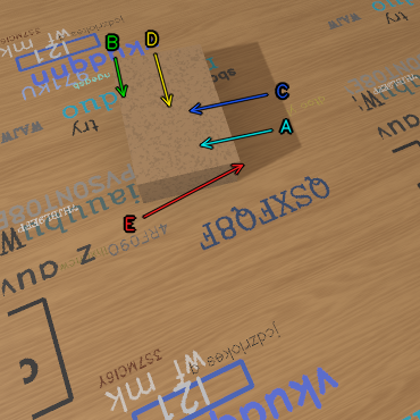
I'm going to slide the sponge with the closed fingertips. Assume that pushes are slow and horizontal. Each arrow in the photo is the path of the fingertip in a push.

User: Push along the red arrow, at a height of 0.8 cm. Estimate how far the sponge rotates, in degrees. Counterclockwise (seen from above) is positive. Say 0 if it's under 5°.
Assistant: 13
